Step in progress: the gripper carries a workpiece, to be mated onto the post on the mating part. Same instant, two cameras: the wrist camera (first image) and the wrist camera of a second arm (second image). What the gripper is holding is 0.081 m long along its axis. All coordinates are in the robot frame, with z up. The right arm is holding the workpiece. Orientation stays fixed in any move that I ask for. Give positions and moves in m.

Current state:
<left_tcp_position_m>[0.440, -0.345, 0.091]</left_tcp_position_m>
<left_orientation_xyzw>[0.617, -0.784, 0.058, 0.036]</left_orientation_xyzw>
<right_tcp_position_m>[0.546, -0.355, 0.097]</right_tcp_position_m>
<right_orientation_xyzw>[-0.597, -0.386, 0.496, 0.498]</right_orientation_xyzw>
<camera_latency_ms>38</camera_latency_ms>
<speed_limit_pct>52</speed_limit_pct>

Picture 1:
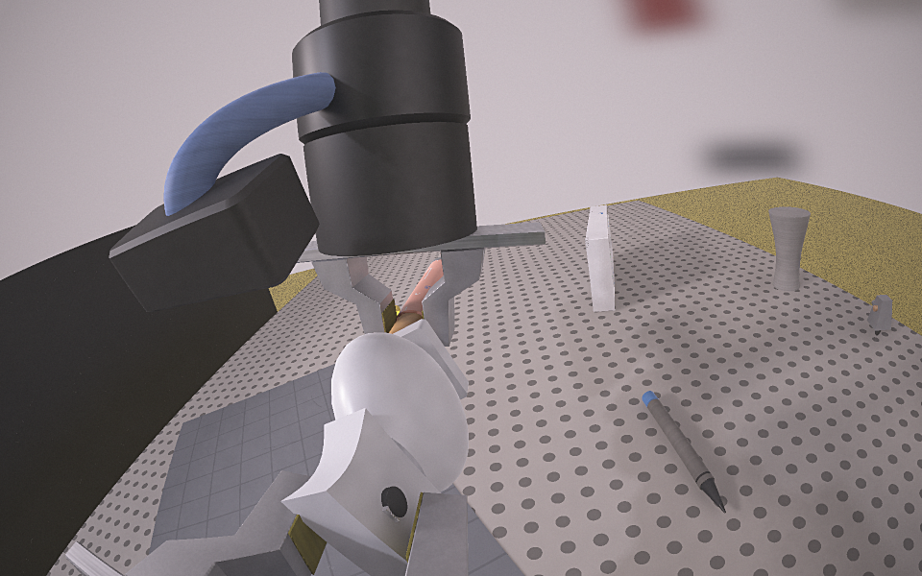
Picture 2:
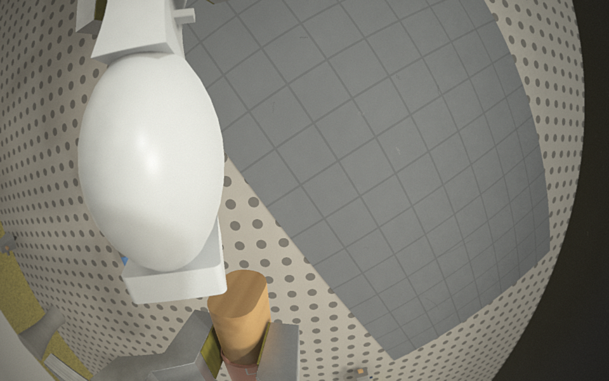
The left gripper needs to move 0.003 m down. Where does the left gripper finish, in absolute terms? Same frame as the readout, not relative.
[0.440, -0.345, 0.088]
